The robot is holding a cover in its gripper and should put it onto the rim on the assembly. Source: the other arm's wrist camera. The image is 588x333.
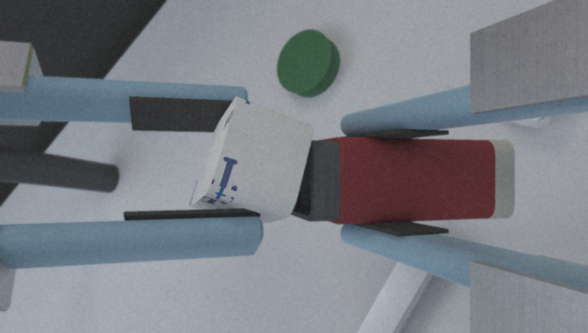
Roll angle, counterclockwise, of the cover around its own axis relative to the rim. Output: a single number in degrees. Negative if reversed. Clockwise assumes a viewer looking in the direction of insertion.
11
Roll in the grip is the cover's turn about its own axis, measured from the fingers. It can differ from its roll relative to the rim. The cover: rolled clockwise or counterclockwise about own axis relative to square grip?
Clockwise
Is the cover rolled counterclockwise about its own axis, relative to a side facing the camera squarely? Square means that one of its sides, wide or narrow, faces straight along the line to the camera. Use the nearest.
Yes
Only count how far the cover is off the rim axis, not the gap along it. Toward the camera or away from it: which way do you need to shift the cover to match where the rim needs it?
Away
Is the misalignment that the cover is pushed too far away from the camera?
No
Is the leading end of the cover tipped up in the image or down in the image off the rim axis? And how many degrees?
18° down
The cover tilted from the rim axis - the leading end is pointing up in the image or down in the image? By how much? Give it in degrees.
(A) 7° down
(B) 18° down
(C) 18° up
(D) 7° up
B
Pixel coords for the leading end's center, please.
[279, 179]
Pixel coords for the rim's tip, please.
[293, 179]
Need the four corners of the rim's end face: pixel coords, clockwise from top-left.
[278, 145], [313, 139], [313, 223], [278, 209]
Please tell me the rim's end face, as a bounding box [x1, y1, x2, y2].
[278, 139, 313, 223]
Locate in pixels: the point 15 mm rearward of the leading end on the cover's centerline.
[242, 167]
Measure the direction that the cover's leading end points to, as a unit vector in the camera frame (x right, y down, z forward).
[0.91, 0.31, 0.27]
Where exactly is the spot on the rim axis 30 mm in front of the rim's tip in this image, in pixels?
[216, 180]
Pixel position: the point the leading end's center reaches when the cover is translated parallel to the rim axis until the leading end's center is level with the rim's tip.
[296, 179]
